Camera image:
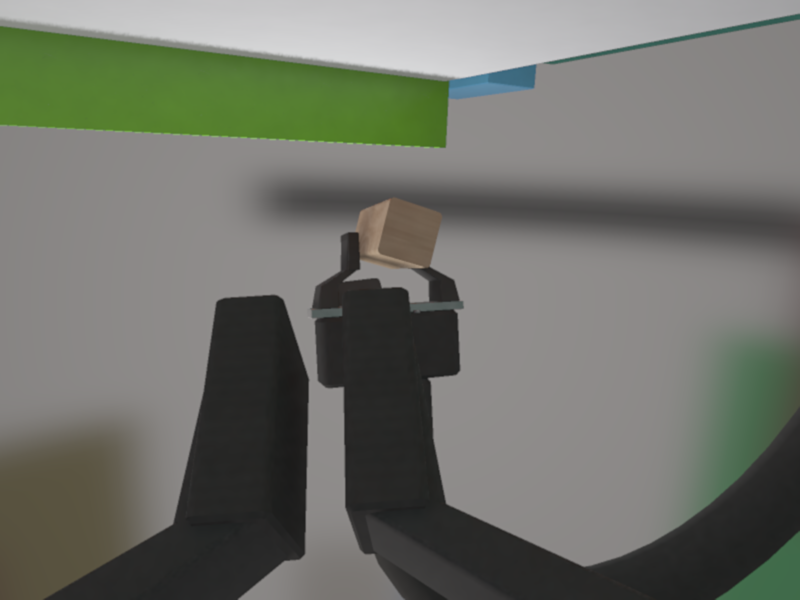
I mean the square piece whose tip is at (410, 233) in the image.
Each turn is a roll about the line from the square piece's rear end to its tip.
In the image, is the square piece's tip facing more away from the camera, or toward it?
toward
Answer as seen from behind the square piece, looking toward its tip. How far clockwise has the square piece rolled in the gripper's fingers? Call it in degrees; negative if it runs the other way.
-17
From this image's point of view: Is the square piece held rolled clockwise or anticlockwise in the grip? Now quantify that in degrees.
clockwise, 17°
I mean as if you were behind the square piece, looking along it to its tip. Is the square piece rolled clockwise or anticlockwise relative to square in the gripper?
anticlockwise
